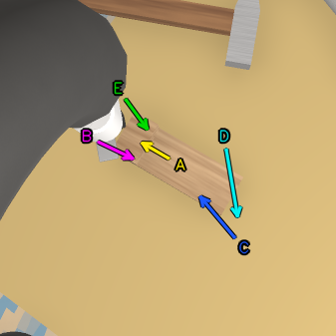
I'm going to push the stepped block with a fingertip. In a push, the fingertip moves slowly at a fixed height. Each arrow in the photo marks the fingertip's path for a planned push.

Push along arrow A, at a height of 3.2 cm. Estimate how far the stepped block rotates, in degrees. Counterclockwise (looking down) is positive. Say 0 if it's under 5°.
0
